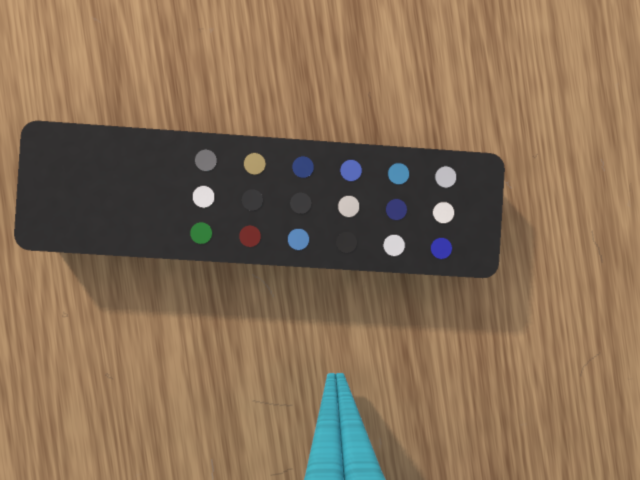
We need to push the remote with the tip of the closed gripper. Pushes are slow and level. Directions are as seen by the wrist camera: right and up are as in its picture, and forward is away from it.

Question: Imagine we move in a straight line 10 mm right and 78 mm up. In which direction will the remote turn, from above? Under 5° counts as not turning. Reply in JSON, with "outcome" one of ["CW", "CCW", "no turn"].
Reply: {"outcome": "CCW"}

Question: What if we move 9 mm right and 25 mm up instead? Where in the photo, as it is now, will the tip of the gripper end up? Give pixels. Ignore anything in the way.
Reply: [358, 311]

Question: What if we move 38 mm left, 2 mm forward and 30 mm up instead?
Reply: [231, 297]

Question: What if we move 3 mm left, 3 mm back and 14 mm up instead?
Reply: [327, 342]
